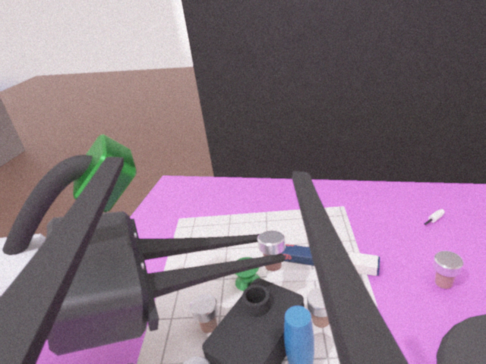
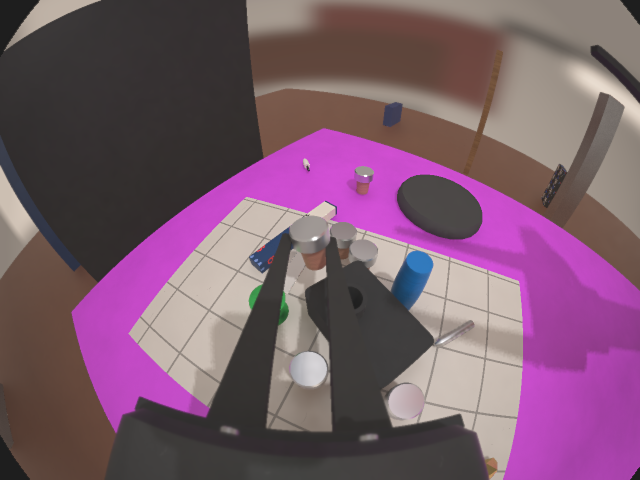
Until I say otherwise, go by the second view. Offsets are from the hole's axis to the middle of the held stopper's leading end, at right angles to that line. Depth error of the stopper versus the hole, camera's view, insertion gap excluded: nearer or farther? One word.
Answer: farther
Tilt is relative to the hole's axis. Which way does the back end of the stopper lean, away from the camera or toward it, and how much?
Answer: Away from the camera, 4 degrees.
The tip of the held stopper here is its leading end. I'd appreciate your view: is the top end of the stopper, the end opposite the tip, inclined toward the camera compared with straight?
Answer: No
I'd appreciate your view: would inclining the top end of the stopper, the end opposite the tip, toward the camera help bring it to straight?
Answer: Yes
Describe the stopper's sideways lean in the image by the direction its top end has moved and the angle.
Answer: Left, 7°
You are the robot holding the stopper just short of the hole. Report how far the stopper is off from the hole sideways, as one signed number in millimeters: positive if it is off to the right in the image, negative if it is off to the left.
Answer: -23 mm
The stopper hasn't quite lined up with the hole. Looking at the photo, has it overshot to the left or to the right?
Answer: It has overshot to the left.
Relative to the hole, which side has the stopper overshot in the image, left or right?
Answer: Left
